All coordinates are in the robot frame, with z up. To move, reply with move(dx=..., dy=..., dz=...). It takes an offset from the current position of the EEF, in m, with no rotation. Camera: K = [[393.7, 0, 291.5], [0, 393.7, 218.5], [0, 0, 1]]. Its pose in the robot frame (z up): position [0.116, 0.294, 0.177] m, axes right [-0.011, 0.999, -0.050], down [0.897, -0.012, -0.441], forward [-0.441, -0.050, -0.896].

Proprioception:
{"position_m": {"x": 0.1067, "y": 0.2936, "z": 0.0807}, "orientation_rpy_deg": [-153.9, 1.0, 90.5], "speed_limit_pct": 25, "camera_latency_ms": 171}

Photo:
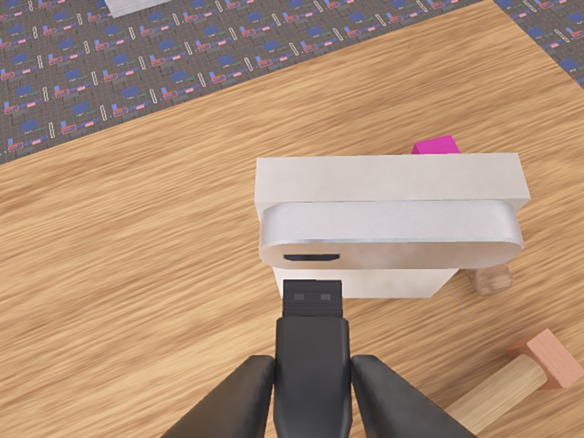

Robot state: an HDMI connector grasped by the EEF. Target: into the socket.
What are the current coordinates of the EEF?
{"x": 0.1067, "y": 0.2936, "z": 0.0807}
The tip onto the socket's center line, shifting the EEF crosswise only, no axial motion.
move(dx=0.0000, dy=-0.0001, dz=-0.0035)
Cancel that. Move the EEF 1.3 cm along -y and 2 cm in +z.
move(dx=0.0000, dy=-0.0130, dz=0.0200)
